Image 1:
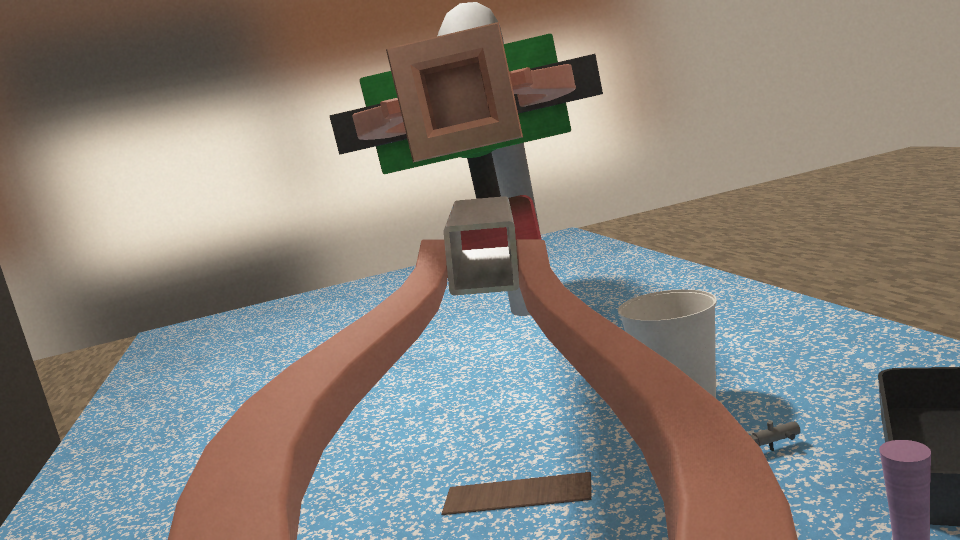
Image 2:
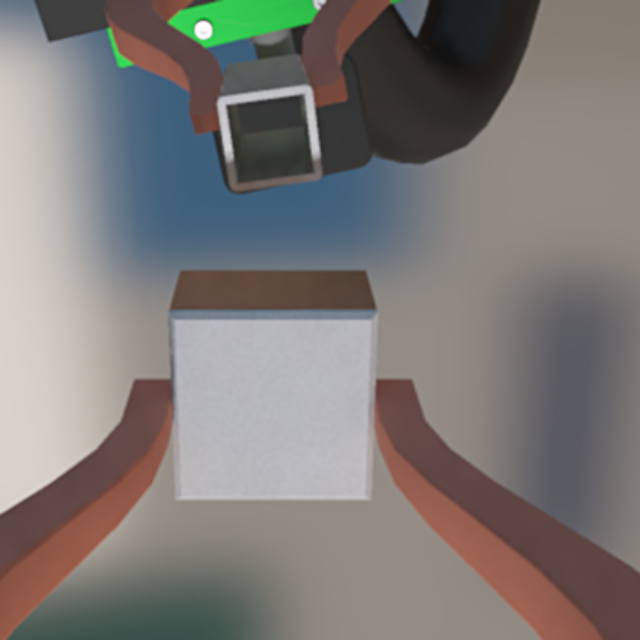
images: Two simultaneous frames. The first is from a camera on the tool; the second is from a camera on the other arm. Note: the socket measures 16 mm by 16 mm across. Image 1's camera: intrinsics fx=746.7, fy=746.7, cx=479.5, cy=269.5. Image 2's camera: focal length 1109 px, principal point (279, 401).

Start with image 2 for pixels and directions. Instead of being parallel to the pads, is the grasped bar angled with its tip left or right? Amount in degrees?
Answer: 0°
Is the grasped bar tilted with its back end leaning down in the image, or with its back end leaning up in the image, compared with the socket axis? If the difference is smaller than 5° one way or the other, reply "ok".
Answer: ok
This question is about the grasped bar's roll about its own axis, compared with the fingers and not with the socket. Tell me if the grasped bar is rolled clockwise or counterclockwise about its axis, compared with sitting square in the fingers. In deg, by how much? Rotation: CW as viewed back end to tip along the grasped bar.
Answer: counterclockwise, 5°
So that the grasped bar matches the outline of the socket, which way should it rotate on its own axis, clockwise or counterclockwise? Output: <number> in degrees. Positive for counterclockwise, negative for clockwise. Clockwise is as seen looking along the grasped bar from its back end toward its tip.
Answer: 8
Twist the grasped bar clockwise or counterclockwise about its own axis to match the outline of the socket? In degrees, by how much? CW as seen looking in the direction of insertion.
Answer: counterclockwise, 8°
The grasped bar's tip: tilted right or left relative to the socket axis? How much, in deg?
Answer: right, 1°
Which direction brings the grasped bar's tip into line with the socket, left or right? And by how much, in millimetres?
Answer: 0 mm
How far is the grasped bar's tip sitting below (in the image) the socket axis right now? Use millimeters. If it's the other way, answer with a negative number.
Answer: -36
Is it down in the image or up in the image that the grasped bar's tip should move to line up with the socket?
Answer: down
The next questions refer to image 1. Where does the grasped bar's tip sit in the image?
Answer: (483, 225)
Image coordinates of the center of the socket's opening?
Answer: (455, 93)
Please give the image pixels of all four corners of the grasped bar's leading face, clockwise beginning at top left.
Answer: (453, 200), (508, 196), (512, 250), (458, 255)
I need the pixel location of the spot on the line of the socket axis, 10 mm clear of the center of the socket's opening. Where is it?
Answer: (453, 91)
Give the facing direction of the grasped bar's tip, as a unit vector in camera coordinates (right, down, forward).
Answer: [0.01, -0.21, 0.98]
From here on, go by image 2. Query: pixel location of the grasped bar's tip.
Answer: (270, 139)
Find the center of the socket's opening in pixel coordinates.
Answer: (273, 356)
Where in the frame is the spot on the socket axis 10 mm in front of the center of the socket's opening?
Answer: (273, 337)
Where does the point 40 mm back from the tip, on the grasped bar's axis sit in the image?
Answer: (268, 102)
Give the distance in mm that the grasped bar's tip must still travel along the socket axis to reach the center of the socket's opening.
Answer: 2 mm
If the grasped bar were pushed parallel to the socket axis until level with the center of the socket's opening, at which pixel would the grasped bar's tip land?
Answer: (270, 141)
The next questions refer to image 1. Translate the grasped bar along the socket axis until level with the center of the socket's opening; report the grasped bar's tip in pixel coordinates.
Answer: (483, 224)
